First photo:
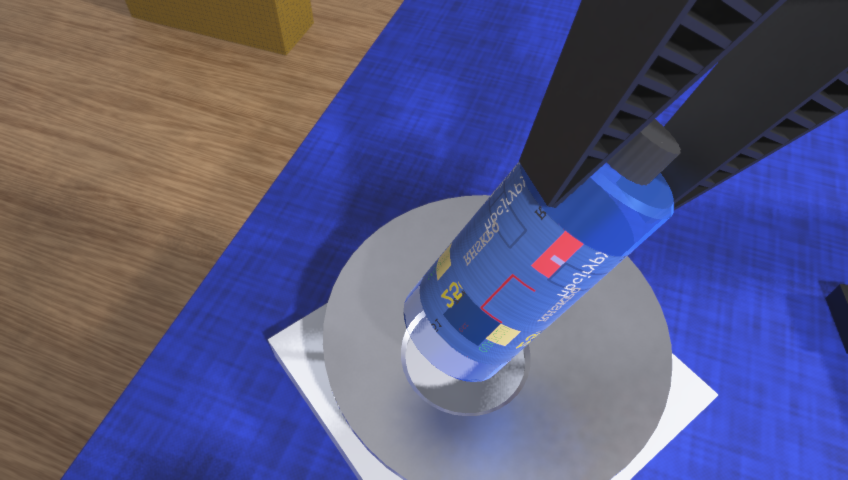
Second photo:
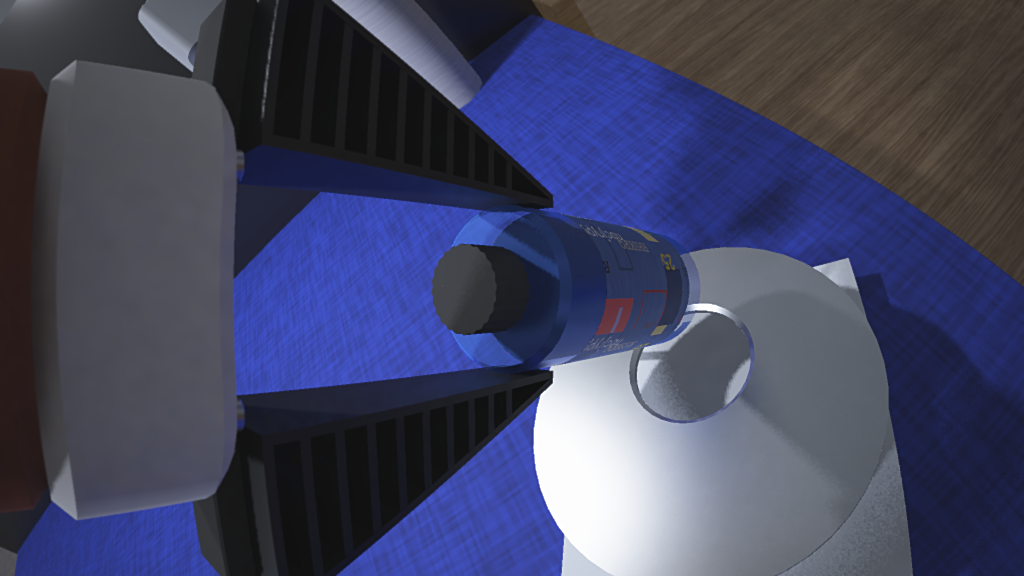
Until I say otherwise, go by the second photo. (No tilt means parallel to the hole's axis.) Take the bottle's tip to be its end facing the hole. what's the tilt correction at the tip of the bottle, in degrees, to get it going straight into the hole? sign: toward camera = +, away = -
+25°

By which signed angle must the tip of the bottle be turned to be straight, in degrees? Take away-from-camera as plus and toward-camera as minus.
-25°

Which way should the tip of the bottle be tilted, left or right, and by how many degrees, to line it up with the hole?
Left, 21 degrees

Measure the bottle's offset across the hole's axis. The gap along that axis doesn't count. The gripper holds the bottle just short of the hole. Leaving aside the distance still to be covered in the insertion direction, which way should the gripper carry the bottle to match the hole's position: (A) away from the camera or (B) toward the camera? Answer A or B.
B

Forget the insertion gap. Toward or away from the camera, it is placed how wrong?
Too far away from the camera
